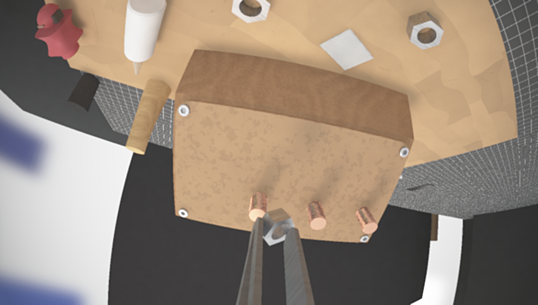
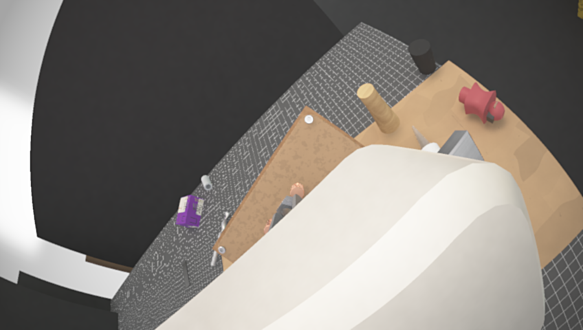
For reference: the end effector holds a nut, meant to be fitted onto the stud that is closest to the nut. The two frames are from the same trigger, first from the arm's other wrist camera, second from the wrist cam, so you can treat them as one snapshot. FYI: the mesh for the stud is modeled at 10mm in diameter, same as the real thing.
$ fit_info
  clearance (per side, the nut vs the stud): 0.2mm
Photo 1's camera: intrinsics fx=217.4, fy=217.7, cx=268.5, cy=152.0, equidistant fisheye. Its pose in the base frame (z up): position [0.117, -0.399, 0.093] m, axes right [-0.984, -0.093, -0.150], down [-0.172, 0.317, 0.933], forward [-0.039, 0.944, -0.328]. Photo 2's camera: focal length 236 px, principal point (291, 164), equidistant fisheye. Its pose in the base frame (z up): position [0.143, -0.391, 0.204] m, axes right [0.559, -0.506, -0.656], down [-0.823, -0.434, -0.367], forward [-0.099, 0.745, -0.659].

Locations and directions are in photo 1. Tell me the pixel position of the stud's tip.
(257, 215)
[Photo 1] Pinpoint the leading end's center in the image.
(270, 221)
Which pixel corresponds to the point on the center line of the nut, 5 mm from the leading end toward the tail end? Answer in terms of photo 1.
(276, 227)
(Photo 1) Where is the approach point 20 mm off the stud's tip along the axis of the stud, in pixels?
(254, 242)
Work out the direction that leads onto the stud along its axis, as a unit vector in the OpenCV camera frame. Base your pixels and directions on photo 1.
[0.03, -0.37, 0.93]
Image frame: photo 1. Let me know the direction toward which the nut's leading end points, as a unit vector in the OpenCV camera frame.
[-0.53, -0.43, 0.73]
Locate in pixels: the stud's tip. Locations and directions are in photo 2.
(297, 193)
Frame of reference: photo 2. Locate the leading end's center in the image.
(293, 205)
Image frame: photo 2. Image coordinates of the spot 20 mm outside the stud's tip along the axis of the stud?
(296, 200)
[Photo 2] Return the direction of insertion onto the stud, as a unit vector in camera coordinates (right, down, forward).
[0.05, -0.09, 1.00]
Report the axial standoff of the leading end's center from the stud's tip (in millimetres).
6
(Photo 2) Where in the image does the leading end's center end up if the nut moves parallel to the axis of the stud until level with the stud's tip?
(294, 203)
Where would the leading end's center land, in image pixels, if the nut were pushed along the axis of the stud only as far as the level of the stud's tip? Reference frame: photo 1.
(271, 214)
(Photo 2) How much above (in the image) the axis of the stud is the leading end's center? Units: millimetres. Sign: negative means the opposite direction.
-7
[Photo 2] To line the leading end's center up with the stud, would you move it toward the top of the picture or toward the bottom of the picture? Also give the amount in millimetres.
7 mm up
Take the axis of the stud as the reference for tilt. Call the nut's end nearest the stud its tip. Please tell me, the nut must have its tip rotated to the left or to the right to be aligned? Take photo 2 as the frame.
To the left.
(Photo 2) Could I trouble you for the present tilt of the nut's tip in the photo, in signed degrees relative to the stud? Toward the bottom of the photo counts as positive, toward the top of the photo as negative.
-27°
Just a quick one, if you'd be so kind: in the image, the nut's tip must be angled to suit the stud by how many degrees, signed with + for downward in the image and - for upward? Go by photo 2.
+27°
